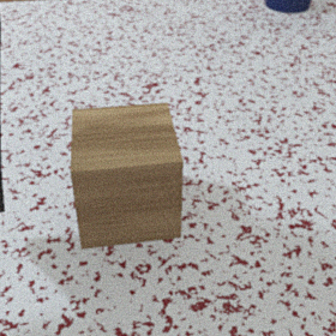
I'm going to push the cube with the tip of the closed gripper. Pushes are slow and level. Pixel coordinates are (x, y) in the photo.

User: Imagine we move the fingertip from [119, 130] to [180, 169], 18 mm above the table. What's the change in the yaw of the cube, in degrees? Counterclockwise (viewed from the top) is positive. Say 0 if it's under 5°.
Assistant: -42
